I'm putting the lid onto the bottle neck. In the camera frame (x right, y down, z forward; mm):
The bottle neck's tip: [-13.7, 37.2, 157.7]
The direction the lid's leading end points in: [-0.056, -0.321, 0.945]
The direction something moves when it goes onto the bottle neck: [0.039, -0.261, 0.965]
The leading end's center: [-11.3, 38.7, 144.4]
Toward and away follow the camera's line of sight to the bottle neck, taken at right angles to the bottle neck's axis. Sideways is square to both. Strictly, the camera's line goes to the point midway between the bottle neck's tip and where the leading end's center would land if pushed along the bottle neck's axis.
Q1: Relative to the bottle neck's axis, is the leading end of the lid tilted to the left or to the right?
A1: Left
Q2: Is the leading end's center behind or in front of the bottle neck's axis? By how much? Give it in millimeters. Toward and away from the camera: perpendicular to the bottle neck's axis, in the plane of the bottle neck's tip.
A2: In front, 3 mm
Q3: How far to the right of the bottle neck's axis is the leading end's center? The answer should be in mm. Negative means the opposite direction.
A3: 2
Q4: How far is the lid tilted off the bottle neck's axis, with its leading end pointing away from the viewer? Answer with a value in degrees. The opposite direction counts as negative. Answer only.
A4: -2
